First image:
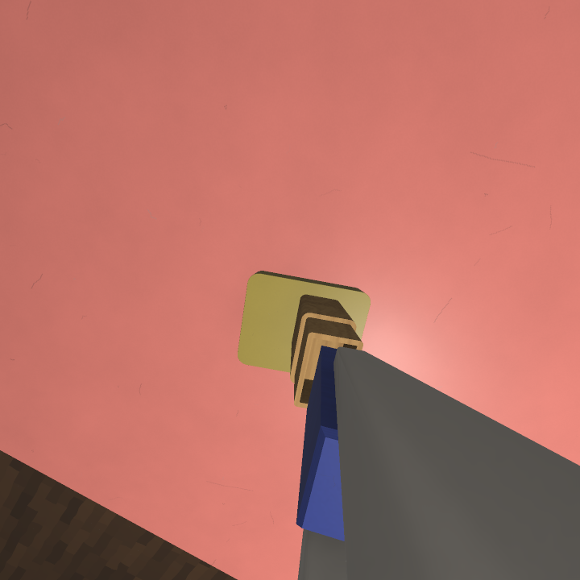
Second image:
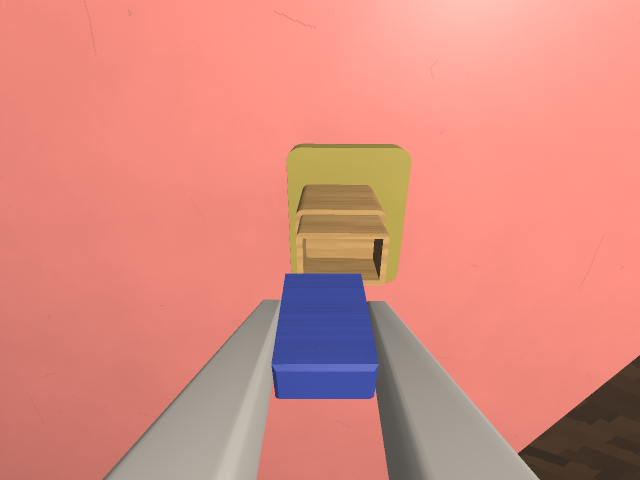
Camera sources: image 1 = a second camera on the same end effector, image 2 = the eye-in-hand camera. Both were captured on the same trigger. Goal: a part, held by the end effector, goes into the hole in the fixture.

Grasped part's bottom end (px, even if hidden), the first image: (332, 380)
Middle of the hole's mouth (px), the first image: (327, 375)
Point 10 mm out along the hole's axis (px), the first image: (331, 391)
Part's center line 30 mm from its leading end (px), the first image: (339, 477)
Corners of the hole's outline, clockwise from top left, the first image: (313, 337), (357, 345), (340, 409), (299, 402)
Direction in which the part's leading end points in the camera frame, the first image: [0.14, -0.21, 0.97]
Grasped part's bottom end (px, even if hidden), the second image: (323, 286)
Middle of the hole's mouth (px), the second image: (342, 260)
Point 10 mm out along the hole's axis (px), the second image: (343, 275)
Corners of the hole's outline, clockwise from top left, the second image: (302, 238), (383, 239), (379, 280), (303, 279)
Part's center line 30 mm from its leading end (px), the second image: (324, 374)
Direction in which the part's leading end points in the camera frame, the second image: [0.00, -0.51, 0.86]
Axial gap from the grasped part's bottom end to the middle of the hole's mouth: 13.9 mm
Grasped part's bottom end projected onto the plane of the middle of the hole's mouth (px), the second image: (323, 264)
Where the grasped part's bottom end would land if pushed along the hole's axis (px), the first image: (326, 358)

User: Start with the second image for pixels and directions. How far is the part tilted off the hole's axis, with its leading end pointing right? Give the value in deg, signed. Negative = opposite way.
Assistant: -1

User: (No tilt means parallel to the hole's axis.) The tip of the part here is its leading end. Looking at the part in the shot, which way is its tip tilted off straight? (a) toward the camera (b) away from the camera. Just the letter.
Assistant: a

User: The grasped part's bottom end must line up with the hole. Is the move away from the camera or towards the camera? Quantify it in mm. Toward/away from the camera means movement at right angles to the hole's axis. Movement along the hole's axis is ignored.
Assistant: Towards, 1.3 mm

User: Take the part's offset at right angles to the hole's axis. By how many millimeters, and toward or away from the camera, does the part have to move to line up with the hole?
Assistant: 1.3 mm toward the camera.

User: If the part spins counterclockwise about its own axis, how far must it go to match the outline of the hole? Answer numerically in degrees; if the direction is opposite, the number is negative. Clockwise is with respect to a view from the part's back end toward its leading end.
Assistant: 0

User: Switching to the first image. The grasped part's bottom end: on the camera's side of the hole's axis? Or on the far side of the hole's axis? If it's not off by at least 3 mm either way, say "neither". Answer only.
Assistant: Camera's side
